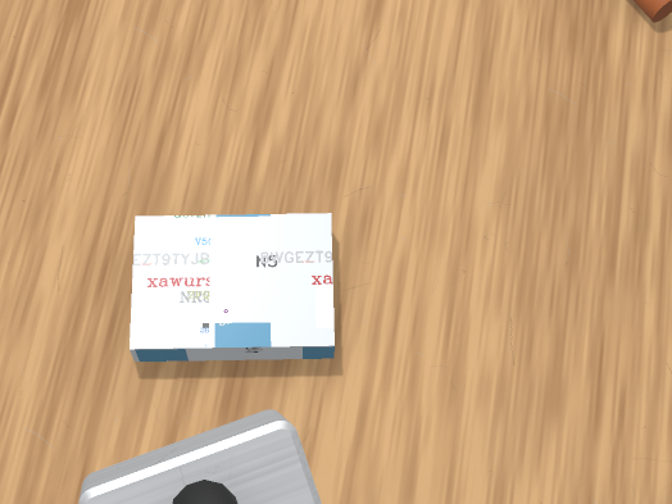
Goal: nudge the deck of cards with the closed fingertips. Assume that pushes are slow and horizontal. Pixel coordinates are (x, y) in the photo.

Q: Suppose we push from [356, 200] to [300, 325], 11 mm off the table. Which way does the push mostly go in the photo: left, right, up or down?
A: down

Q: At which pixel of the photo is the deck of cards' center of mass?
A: [233, 286]

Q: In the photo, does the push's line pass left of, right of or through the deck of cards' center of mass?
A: Right of it

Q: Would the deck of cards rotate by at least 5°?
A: Yes
